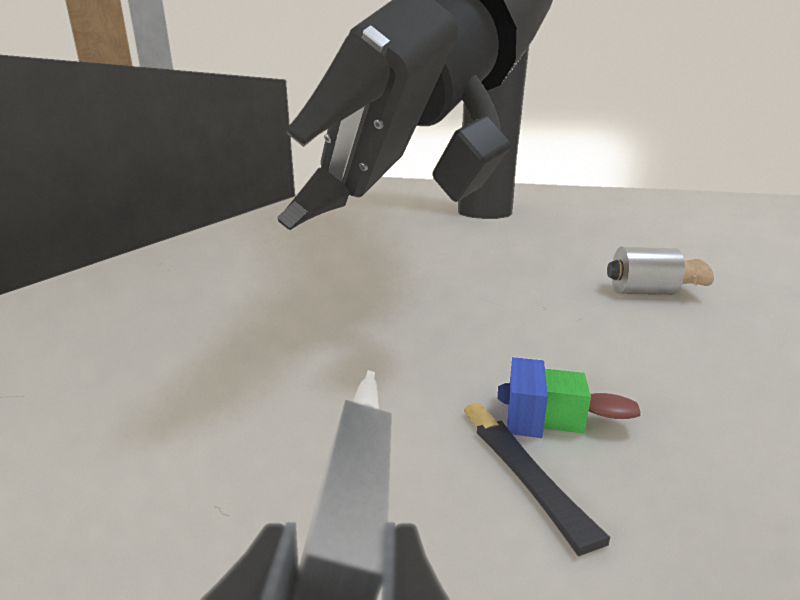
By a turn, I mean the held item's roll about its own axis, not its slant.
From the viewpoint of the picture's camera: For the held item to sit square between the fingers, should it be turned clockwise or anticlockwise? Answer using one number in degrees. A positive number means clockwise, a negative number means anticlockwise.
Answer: -18
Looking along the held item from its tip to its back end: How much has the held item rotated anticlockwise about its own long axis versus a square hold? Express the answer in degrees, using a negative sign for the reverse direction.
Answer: 18
